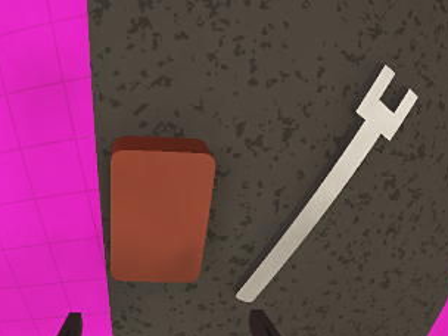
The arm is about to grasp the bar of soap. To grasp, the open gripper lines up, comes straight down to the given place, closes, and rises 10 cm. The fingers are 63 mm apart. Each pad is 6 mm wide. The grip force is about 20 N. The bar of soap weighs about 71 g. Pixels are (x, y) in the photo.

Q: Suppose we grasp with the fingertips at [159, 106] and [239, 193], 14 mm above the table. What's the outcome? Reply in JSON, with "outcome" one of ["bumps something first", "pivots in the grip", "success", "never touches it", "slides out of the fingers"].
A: {"outcome": "slides out of the fingers"}
